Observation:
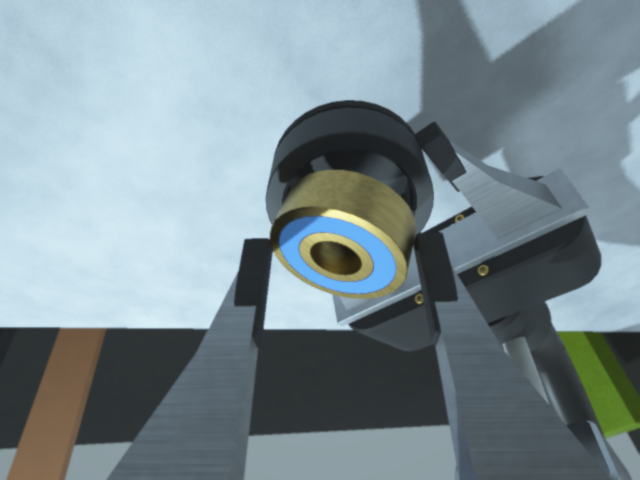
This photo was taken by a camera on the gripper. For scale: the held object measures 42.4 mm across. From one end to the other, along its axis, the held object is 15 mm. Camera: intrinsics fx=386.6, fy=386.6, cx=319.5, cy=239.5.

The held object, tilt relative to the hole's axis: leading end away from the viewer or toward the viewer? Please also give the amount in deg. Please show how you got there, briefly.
Leading end at (348, 222)
10 mm back along its center line: (340, 245)
If it were straight, that would be at (349, 243)
The difference has a component of 2.7 px away from the viewer
At about 2.38 px/mm, that's 2.7 / 2.38 = 1.1 mm
Its rear end leans asin(1.1 / 10) = 6° that way, so its leading end points toward the viewer
Answer: toward, 6°
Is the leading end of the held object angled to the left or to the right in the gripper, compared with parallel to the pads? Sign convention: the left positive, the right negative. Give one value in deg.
-17
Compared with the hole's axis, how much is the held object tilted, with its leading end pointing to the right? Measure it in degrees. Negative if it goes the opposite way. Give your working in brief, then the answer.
Leading end at (348, 222)
10 mm back along its center line: (340, 245)
If it were straight, that would be at (349, 243)
The difference has a component of 9.5 px to the left
At about 3.31 px/mm, that's 9.5 / 3.31 = 2.9 mm
Its rear end leans asin(2.9 / 10) = 17° that way, so its leading end points to the right
Answer: 17
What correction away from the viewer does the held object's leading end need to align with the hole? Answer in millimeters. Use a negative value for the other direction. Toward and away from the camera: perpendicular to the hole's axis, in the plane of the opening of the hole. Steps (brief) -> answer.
Leading end at (348, 222), hole at (348, 208)
Gap along the axis ≈ 9.2 mm
Pushed straight in, it lands at (348, 204)
Its miss has a component of 4.3 px toward the viewer
Scale that way ≈ 2.32 px/mm
Offset = 4.3 / 2.32 = 1.9 mm
Answer: 1.9
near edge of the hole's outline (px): (346, 152)
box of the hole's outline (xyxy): [285, 152, 413, 253]
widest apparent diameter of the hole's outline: 128 px
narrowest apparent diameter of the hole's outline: 100 px
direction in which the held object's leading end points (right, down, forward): [0.30, -0.75, 0.59]
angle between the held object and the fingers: 17°
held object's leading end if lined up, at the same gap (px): (349, 226)
